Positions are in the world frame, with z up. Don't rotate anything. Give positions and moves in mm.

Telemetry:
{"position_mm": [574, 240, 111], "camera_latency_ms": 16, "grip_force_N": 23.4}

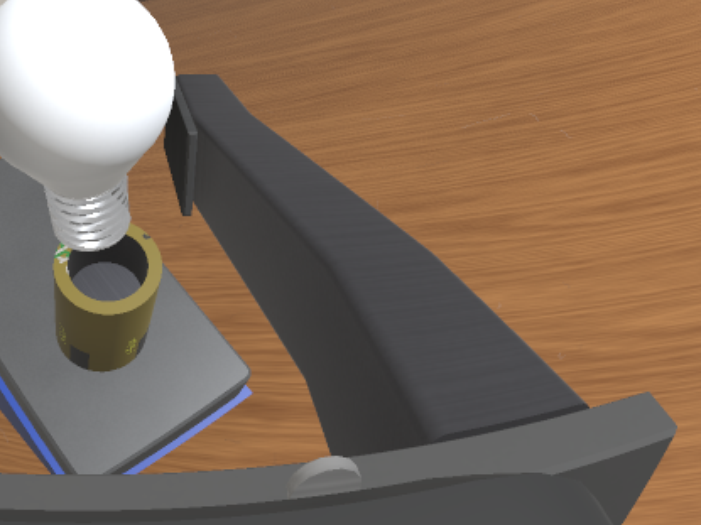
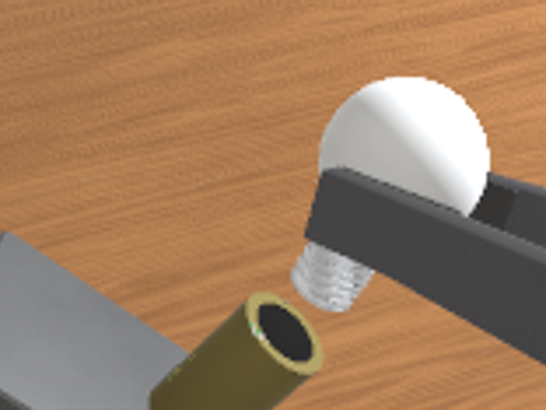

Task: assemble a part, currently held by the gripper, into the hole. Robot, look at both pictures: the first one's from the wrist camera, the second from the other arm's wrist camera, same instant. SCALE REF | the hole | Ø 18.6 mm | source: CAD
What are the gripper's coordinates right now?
[574, 240, 111]
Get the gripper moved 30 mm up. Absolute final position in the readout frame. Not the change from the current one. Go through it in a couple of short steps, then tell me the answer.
Now at [574, 240, 111]
Move by [0, 0, 30]
x: 574 + 0 = 574
y: 240 + 0 = 240
z: 111 + 30 = 141
Final answer: [574, 240, 141]
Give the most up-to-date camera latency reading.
16 ms
